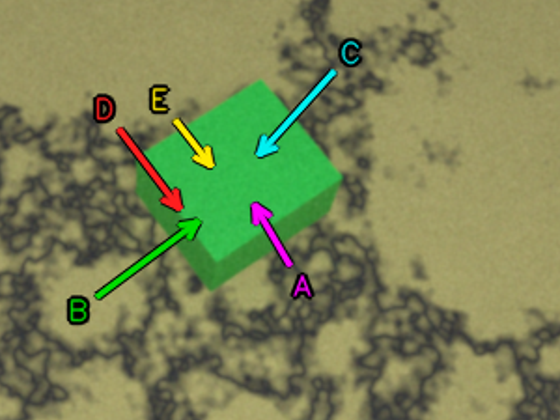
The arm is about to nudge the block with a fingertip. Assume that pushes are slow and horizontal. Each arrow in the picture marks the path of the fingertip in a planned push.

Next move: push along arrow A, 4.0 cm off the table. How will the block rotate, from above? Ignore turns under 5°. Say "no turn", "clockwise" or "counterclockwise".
no turn

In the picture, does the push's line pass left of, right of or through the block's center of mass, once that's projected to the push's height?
Through it

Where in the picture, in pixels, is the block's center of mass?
(235, 185)

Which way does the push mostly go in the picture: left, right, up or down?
up

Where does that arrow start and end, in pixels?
From (289, 264) to (255, 205)
